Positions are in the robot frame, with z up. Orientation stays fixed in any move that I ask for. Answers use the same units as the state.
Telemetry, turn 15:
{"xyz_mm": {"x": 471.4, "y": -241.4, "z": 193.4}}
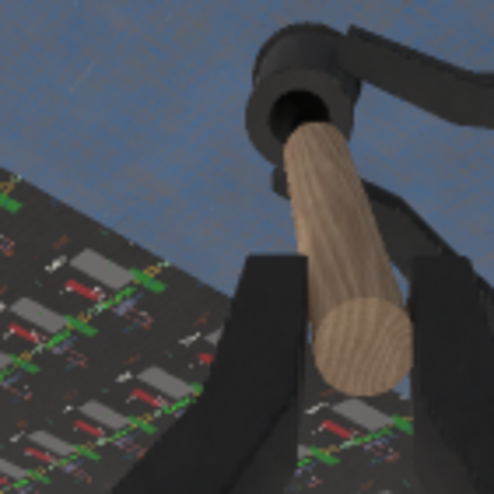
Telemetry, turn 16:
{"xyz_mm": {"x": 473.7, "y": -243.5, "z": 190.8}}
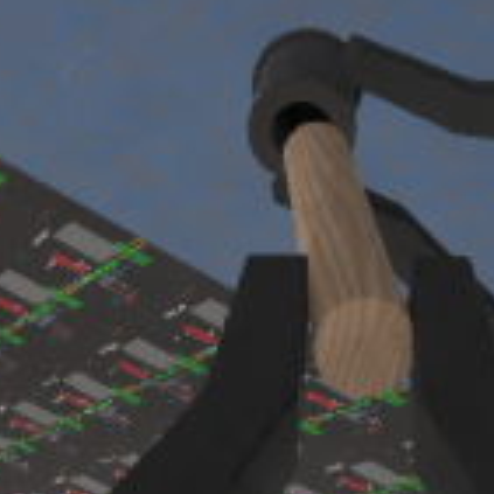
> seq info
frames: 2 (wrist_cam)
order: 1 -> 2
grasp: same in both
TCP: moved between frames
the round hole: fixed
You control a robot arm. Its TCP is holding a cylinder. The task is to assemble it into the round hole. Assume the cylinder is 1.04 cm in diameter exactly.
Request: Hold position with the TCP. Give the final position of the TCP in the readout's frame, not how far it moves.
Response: {"x": 473.7, "y": -243.5, "z": 190.8}
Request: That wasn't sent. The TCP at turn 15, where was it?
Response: {"x": 471.4, "y": -241.4, "z": 193.4}
